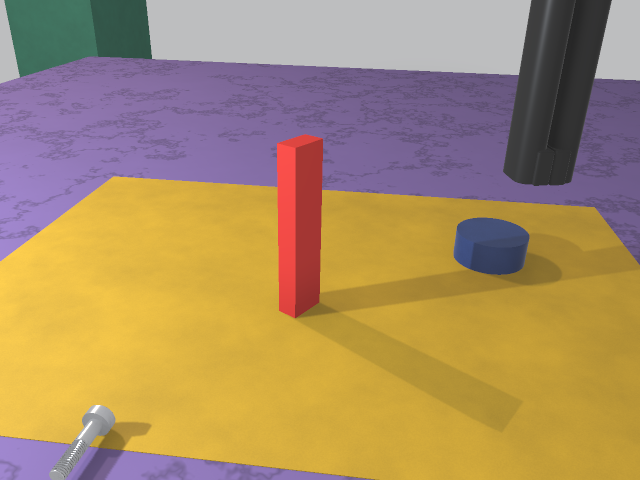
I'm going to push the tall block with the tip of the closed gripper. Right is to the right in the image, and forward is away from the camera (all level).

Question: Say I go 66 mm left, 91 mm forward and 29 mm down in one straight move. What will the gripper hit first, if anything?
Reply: Nothing
